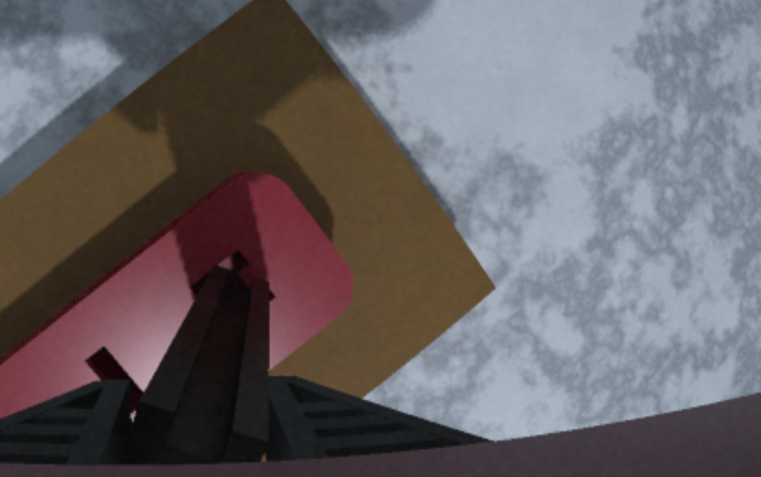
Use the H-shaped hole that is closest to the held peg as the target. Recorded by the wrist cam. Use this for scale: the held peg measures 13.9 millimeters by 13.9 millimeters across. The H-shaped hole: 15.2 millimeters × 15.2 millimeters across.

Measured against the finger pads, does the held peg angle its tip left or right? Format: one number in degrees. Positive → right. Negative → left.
7

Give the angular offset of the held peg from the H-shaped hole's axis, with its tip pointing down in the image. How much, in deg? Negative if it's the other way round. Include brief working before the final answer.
Tip at x=233, y=299
50 mm back along its center line: x=217, y=356
If it were straight, that would be at x=251, y=357
The difference has a component of 0.9 px up in the image
At about 5.58 px/mm, that's 0.9 / 5.58 = 0.2 mm
Its rear end leans asin(0.2 / 50) = 0° that way
Final answer: 0

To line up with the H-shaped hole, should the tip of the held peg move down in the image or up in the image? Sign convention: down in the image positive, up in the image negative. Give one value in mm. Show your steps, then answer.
Tip at x=233, y=299, H-shaped hole at x=232, y=292
Gap along the axis ≈ 1.6 mm
Pushed straight in, it lands at x=232, y=298
Its miss has a component of 6.3 px down in the image
Scale that way ≈ 4.01 px/mm
Offset = 6.3 / 4.01 = 1.6 mm
Final answer: -1.6

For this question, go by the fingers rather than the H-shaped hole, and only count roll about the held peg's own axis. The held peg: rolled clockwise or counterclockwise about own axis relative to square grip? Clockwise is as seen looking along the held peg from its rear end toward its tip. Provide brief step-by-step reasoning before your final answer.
Across its tip, its midline runs from x=205, y=291 to x=260, y=308
Square in the fingers, that would run from x=204, y=300 to x=261, y=299
So it's rolled about 18° clockwise
Final answer: clockwise

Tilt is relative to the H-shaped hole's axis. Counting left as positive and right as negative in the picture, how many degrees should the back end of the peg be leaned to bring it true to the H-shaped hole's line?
-7°

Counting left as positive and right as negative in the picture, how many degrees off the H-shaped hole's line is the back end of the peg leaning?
7°

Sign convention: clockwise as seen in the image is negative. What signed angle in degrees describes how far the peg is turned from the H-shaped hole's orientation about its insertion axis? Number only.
35
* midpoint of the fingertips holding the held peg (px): x=195, y=409
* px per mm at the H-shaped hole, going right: 4.1
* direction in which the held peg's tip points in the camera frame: [0.08, -0.07, 0.99]
